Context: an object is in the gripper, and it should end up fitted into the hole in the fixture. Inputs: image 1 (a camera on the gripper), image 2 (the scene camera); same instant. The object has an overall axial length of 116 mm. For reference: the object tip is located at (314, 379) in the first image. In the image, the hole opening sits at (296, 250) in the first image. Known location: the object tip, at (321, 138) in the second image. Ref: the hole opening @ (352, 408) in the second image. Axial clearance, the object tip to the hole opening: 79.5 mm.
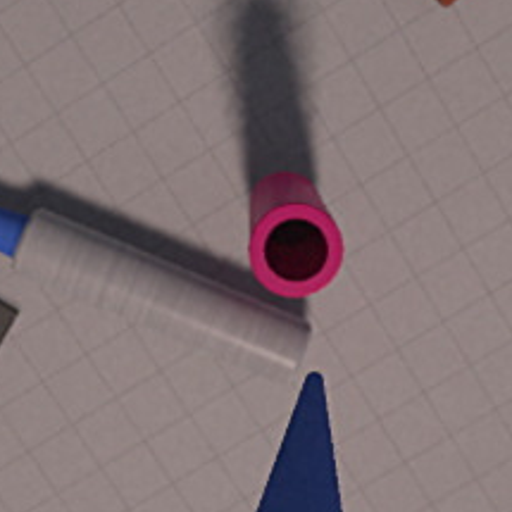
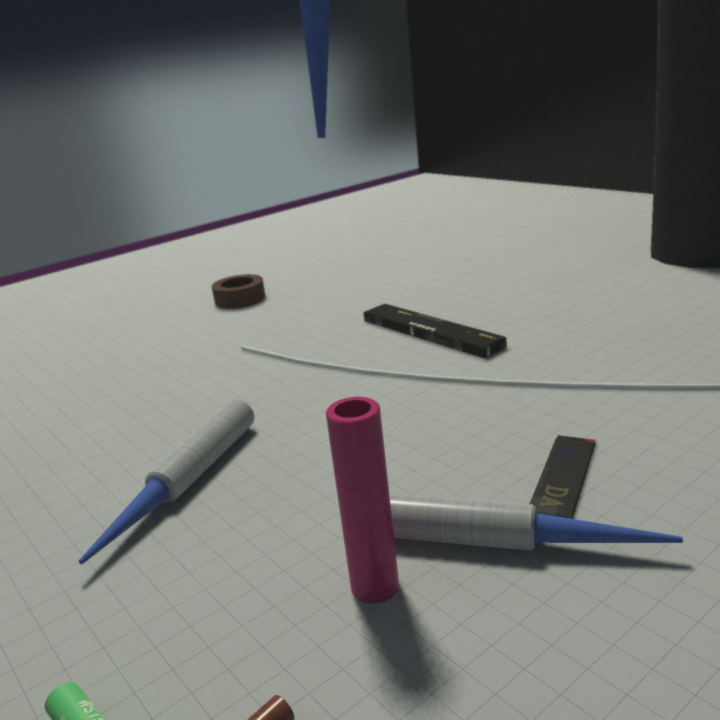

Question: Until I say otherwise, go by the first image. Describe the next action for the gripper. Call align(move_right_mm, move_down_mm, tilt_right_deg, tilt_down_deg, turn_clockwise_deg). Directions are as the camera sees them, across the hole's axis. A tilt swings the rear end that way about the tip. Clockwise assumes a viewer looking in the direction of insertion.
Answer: align(0.9, -3.0, 5, -8, 0)
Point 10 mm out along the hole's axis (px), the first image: (298, 258)
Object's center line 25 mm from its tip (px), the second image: (316, 35)
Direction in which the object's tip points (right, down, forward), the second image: [0.03, 0.96, 0.27]
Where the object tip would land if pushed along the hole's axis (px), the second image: (354, 403)
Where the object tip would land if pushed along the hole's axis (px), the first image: (290, 267)
